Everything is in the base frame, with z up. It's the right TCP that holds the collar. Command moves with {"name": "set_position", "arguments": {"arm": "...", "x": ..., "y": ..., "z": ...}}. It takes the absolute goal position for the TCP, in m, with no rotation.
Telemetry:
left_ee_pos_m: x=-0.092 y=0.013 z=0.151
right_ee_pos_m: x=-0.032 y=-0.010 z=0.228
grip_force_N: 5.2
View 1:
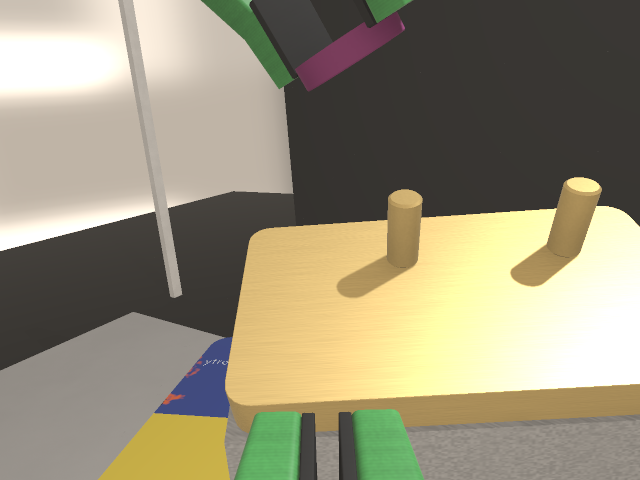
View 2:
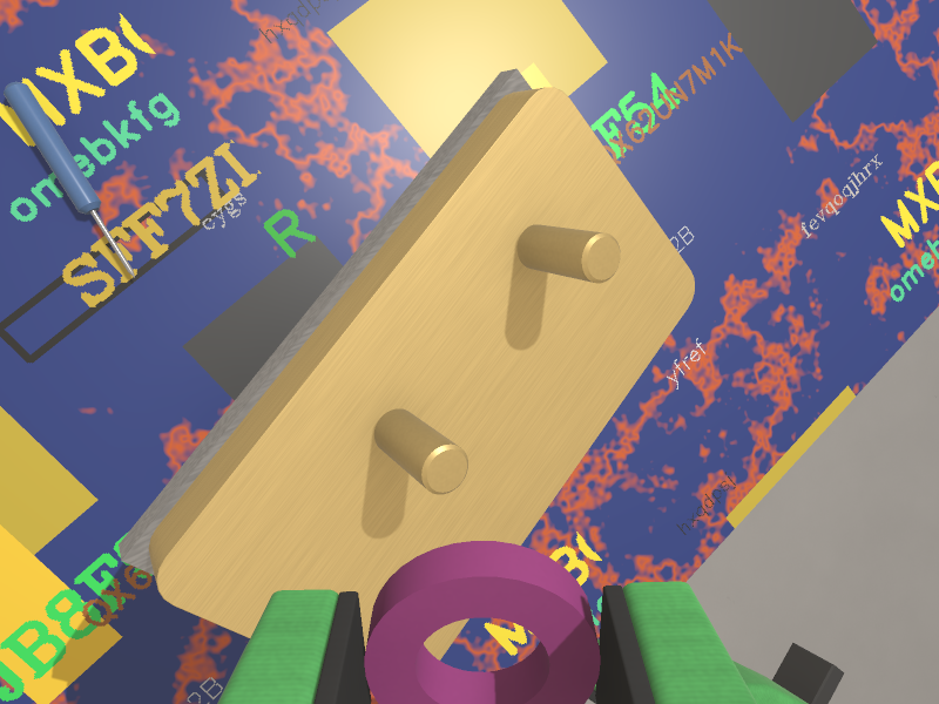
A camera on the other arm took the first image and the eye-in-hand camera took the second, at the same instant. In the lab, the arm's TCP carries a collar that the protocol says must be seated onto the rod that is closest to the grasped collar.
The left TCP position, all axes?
x=-0.092 y=0.013 z=0.151
